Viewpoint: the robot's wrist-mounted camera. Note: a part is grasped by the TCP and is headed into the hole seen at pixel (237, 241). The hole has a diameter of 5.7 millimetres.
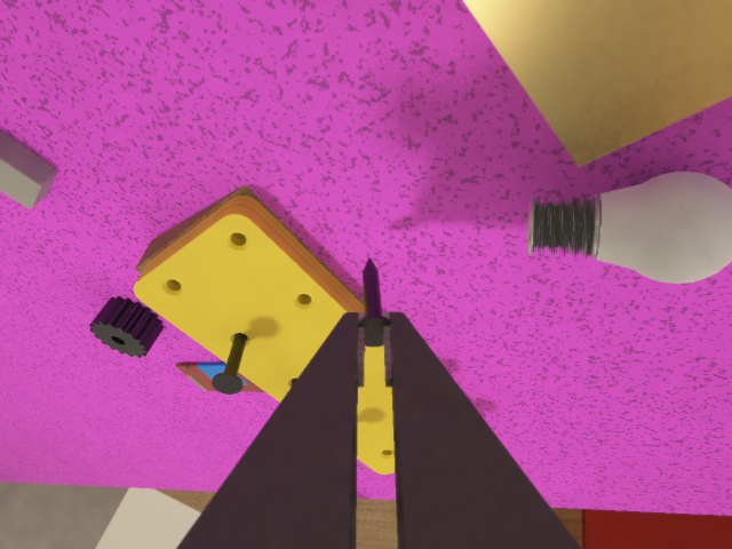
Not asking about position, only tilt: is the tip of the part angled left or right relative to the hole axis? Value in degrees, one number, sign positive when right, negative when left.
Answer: -2
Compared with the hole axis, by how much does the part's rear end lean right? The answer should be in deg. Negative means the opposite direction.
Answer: 2
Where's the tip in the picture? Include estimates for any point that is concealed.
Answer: (369,258)
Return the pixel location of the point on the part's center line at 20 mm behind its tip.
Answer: (372,297)
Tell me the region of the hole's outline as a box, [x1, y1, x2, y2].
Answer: [229, 234, 245, 247]
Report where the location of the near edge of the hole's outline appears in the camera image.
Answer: (238,234)
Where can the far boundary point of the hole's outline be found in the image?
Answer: (237,247)
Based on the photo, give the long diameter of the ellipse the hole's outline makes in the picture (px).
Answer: 17
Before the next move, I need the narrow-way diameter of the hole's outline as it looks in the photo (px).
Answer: 13
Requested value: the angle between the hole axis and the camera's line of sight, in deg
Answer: 37
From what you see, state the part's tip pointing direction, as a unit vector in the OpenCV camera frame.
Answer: [-0.03, -0.61, 0.79]
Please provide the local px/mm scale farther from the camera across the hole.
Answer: 2.3
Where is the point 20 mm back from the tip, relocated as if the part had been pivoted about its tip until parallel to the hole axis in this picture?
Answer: (369,297)
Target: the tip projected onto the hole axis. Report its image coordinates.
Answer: (231,257)
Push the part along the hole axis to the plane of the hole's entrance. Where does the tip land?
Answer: (369,242)
